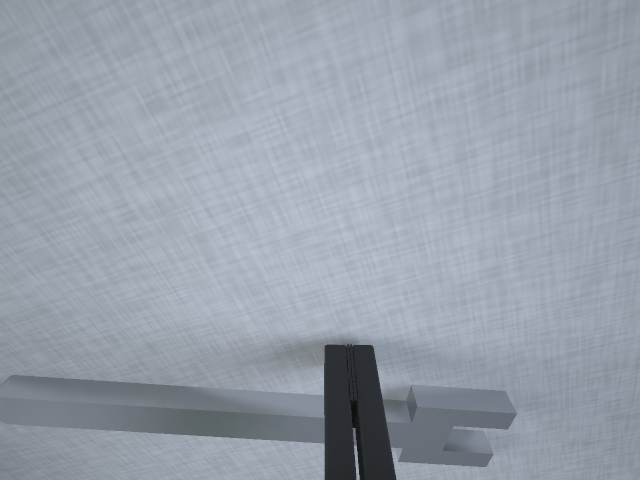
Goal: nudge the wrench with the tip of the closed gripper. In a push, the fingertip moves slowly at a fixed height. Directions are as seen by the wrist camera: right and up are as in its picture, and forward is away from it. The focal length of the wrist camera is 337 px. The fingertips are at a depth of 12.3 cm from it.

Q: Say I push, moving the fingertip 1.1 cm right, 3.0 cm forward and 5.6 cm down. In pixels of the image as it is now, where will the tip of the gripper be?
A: (366, 457)

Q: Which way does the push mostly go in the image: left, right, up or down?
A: down

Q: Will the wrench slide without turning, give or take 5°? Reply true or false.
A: false
